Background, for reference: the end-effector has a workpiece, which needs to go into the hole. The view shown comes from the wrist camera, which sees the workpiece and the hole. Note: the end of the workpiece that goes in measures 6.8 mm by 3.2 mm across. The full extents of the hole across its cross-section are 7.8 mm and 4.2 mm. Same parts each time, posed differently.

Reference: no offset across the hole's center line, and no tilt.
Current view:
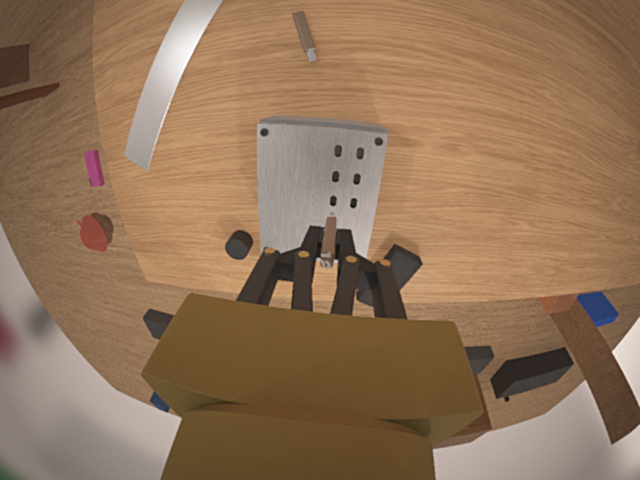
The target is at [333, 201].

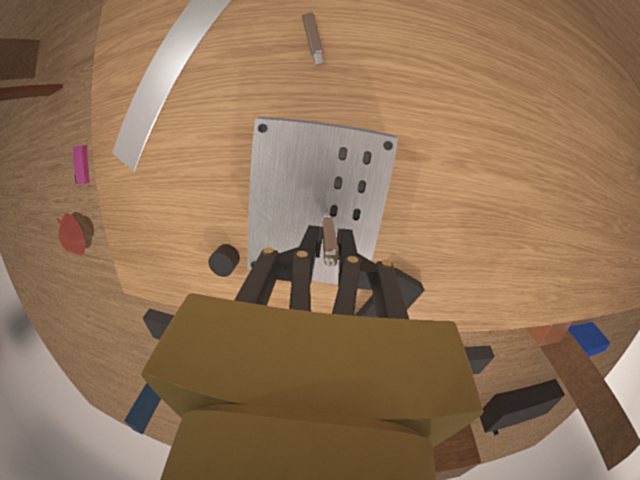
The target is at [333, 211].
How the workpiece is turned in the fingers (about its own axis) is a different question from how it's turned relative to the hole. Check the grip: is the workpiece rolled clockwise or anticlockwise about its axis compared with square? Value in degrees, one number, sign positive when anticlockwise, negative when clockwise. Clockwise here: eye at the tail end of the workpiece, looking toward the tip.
-0.2
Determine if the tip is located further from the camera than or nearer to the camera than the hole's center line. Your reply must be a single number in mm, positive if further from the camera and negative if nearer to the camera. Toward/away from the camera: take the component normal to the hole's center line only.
3.9
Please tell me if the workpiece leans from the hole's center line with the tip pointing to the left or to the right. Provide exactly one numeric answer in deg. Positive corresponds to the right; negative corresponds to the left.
-5.8
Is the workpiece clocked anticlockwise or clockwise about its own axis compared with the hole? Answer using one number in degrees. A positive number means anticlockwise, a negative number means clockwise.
3.2
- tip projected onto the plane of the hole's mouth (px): [326, 216]
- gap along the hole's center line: 2.3 mm

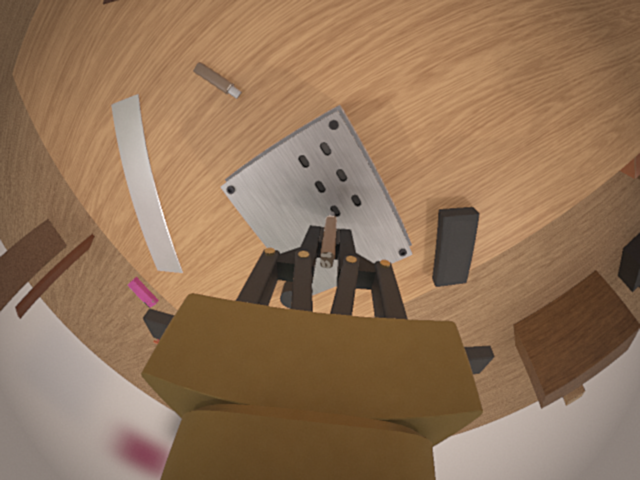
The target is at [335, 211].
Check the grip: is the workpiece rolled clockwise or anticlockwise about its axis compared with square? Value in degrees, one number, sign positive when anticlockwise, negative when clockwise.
0.0
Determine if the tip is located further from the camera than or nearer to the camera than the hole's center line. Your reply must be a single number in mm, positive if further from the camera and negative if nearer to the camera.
3.7
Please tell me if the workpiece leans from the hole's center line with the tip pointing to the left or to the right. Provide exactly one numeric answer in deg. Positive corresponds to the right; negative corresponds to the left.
0.0
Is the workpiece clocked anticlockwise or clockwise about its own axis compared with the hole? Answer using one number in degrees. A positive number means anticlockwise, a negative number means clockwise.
-35.3
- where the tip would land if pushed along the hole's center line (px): [331, 216]
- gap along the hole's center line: 0.2 mm

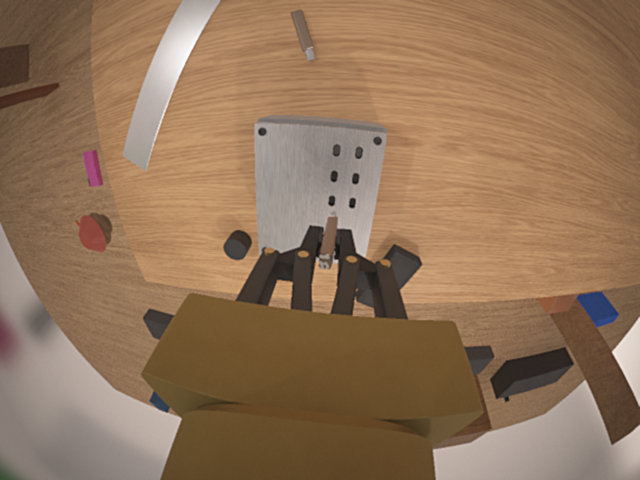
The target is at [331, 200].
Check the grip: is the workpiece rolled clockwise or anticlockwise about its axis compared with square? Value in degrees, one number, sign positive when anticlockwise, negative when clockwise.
0.0
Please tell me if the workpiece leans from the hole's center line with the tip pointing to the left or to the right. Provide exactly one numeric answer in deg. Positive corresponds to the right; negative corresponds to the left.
2.3
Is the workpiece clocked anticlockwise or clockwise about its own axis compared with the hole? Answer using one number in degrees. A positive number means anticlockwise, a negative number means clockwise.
0.0
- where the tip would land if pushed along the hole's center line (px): [334, 201]
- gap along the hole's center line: 23.3 mm

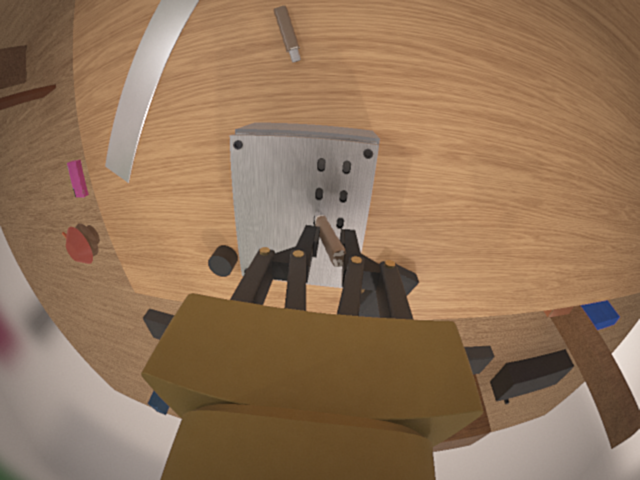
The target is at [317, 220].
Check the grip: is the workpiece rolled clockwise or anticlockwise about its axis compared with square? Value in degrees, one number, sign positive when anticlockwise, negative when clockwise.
0.2
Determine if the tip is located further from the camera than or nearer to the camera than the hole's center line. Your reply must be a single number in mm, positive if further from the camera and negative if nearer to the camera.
-3.5
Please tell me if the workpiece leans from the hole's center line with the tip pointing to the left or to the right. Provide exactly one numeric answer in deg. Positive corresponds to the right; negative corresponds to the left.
-18.1
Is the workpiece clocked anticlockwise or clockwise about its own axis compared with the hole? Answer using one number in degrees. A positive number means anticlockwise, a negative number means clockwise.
0.0
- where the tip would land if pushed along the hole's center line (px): [317, 215]
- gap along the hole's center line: 0.7 mm

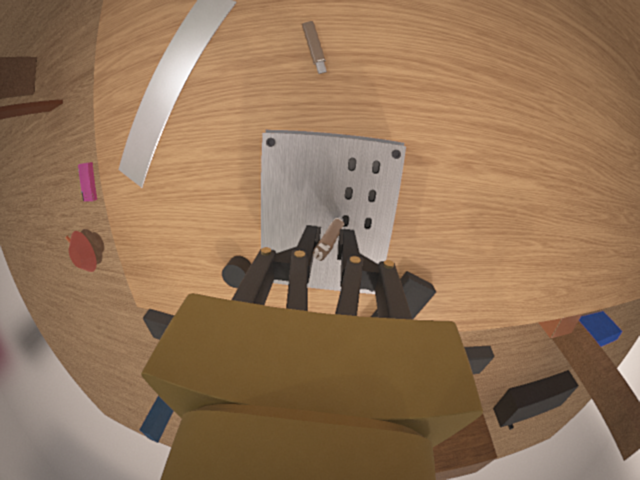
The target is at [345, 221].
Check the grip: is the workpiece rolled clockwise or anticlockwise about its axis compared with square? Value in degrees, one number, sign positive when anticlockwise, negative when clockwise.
-29.9
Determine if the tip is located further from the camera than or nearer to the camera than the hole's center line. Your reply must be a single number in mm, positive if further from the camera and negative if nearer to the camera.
-0.6
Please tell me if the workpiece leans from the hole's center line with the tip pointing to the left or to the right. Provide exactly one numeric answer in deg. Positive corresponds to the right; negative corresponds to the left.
9.2
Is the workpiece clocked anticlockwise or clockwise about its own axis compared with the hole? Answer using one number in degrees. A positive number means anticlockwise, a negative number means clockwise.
-29.8
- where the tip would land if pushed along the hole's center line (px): [338, 220]
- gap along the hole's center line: 2.3 mm

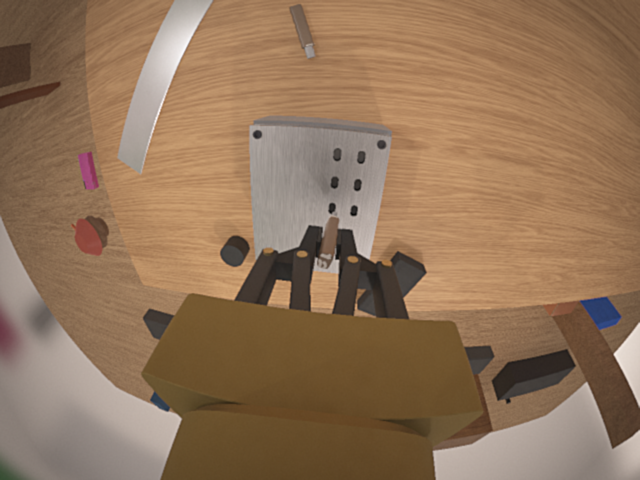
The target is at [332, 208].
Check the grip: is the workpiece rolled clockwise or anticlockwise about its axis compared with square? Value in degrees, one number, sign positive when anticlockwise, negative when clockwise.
-16.9
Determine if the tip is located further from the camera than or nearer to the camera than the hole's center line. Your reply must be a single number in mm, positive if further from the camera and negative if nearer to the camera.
0.0
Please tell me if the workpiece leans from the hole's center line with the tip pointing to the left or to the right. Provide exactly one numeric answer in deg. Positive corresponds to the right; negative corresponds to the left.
2.1
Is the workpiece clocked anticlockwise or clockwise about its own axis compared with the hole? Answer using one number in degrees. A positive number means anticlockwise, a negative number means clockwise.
-16.9
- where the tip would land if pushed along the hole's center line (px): [334, 208]
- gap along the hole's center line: 10.6 mm

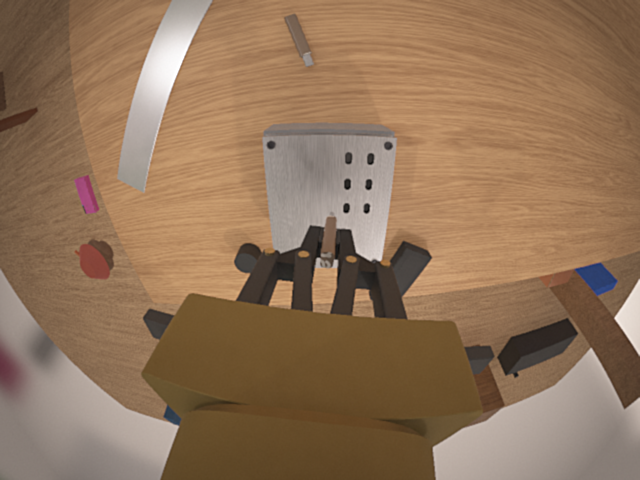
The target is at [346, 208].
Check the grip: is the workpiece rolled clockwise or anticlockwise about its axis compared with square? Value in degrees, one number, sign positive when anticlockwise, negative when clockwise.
0.0
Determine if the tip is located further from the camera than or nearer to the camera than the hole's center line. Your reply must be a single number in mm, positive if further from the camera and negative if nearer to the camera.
-6.2
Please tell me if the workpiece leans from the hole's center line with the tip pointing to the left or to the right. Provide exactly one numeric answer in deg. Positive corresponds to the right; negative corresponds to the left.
4.4
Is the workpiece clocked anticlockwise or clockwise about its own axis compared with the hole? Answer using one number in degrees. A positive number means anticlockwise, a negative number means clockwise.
-4.1
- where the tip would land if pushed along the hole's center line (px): [330, 202]
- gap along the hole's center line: 21.2 mm
